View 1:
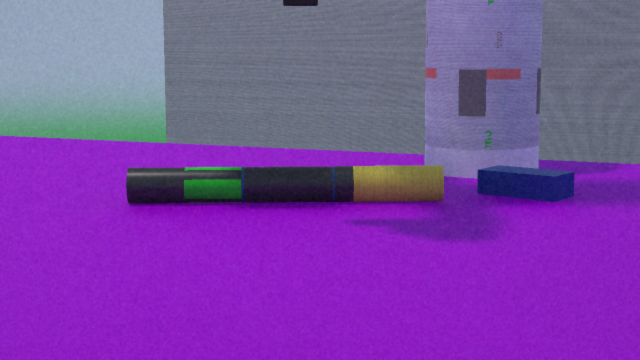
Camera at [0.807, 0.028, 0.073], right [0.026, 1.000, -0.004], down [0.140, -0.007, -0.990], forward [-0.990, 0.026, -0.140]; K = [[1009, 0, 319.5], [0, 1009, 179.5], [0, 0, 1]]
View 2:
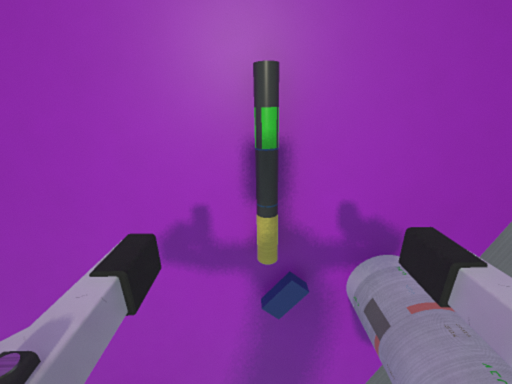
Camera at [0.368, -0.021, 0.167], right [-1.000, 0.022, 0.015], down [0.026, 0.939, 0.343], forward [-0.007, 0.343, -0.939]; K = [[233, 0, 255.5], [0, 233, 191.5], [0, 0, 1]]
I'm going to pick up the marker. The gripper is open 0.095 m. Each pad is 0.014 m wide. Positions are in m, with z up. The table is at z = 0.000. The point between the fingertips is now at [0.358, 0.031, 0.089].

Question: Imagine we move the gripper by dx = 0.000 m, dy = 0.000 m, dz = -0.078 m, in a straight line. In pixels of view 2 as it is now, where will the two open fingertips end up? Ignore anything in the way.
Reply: [200, 186] and [334, 184]

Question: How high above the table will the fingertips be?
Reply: 0.010 m

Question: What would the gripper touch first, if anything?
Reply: Nothing
